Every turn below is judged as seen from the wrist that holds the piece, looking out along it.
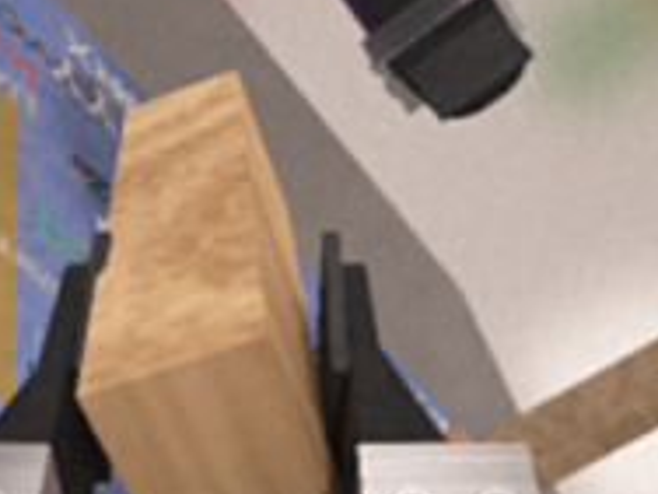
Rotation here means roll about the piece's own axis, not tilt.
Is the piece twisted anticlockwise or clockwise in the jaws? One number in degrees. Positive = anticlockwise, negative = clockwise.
19
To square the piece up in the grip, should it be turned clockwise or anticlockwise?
Clockwise
